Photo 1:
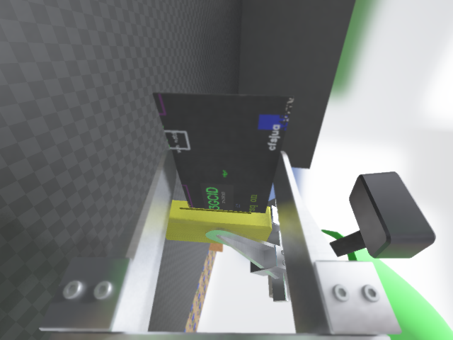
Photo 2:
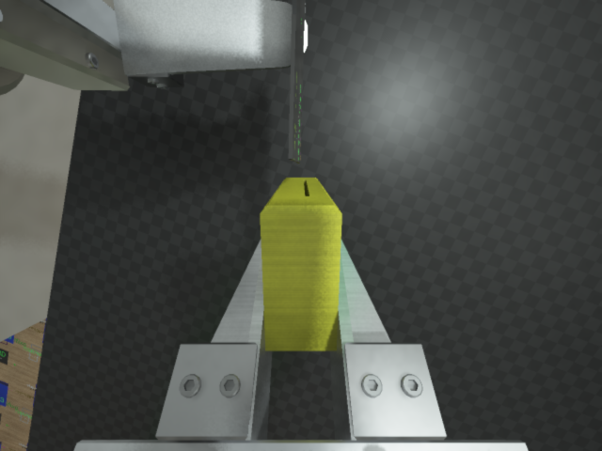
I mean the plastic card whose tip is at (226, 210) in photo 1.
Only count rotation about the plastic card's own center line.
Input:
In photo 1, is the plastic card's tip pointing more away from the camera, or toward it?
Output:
away
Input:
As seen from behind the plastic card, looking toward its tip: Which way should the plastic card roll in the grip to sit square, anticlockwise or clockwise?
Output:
anticlockwise
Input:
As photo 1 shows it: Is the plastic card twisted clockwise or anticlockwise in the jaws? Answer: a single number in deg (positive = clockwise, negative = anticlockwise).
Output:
5
